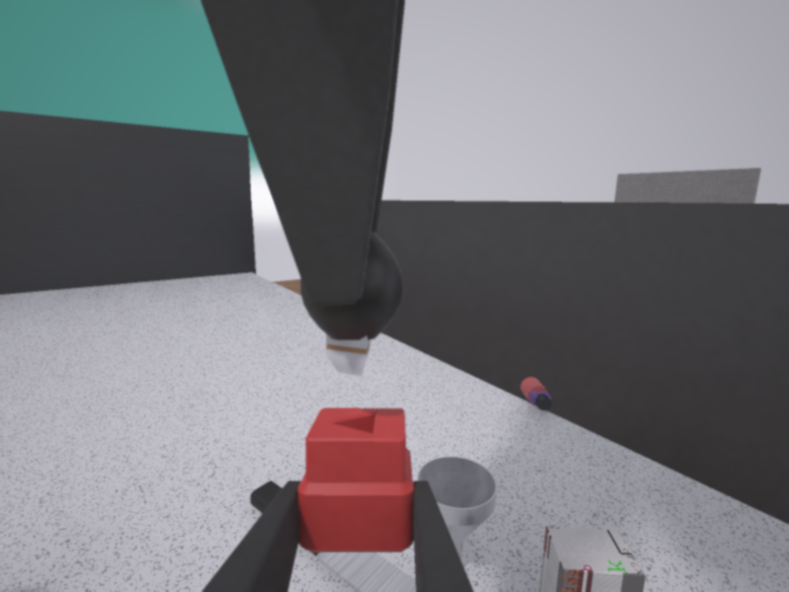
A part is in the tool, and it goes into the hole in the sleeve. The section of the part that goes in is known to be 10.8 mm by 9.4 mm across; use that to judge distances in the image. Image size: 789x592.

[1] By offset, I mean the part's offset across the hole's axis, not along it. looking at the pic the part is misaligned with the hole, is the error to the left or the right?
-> to the left
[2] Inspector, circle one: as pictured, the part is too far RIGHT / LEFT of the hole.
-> Left
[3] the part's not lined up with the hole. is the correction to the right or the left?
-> to the right
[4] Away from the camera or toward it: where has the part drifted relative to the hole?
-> Toward it
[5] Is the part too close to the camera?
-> Yes.
